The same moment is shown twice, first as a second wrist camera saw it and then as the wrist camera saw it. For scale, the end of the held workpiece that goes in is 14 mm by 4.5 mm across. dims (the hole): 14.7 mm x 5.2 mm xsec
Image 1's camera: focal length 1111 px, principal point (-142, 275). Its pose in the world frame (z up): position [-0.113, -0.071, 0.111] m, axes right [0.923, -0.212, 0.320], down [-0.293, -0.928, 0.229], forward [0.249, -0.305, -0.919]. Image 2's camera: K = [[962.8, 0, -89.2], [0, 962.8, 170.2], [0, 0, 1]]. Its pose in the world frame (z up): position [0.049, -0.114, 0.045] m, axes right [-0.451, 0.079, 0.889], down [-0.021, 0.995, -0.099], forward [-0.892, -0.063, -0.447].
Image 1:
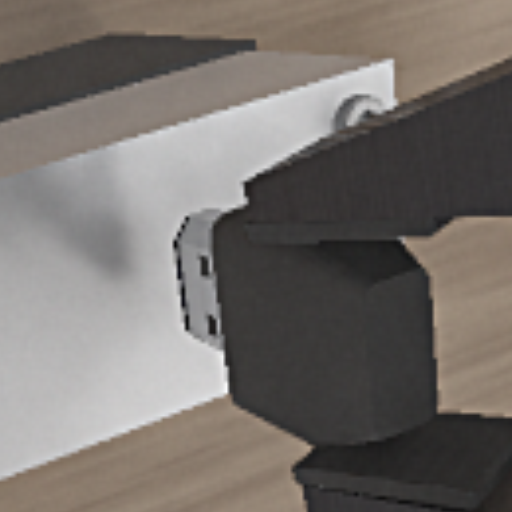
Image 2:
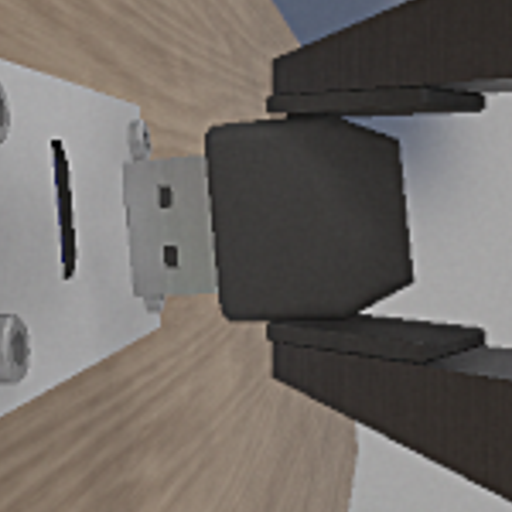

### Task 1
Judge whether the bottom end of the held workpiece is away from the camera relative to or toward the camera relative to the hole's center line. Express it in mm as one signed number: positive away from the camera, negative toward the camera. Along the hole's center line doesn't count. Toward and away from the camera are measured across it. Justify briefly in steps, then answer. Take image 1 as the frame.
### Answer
Image 1: leading end at (201, 279), hole at (199, 279)
Image 2: leading end at (132, 228), hole at (65, 209)
Let g be the gap along the axis, d the offset away from image 1's camera, and s the offset downward in image 1
s ≈ -0.1 mm
In image 1 it looks 0.2 mm out along the axis: 0.62 g + 0.78 d = 0.2
In image 2 it looks 6.8 mm out along the axis: 0.95 g - 0.25 d + 0.18 s = 6.8
Solving: g = 6.0 mm, d = -4.5 mm
=> -4.5

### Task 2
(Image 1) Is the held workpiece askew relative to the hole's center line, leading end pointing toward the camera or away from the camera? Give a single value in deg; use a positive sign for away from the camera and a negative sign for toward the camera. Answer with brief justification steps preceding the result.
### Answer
Leading end at (201, 279)
20 mm back along its center line: (345, 333)
If it were straight, that would be at (345, 334)
The difference has a component of 0.6 px toward the camera
At about 9.08 px/mm, that's 0.6 / 9.08 = 0.1 mm
Its rear end leans asin(0.1 / 20) = 0° that way
=> 0

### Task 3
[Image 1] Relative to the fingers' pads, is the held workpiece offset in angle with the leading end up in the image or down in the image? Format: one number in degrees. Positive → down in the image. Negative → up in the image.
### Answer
-5

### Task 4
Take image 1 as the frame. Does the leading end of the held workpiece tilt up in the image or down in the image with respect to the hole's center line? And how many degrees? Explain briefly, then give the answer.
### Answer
Leading end at (201, 279)
20 mm back along its center line: (345, 333)
If it were straight, that would be at (345, 334)
The difference has a component of 1.0 px up in the image
At about 11.99 px/mm, that's 1.0 / 11.99 = 0.1 mm
Its rear end leans asin(0.1 / 20) = 0° that way
=> 0°

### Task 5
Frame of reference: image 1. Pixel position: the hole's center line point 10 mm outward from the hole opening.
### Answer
(260, 302)

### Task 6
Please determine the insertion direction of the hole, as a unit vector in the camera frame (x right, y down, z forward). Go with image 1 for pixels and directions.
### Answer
[-0.32, -0.23, 0.92]

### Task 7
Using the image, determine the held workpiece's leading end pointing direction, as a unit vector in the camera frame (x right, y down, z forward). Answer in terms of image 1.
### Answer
[-0.32, -0.22, 0.92]

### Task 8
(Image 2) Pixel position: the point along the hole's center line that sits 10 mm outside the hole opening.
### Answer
(159, 201)

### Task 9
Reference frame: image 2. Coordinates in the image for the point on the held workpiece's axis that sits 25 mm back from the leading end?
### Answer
(393, 211)

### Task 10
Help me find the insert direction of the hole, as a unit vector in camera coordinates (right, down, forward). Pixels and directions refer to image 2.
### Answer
[-0.89, 0.10, 0.45]

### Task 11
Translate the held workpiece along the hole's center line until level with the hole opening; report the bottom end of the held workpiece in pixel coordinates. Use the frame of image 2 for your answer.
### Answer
(77, 232)

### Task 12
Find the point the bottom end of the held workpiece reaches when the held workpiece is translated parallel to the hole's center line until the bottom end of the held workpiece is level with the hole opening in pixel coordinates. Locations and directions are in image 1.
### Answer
(167, 266)
